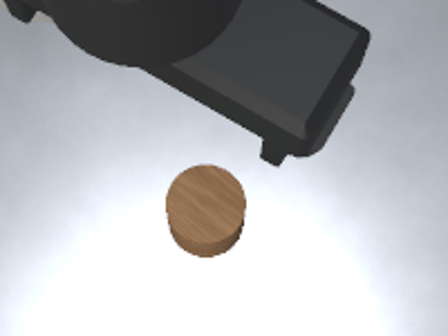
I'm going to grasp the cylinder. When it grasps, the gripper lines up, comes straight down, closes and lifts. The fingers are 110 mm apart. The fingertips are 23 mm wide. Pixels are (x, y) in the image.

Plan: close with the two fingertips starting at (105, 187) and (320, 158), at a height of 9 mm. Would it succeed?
No
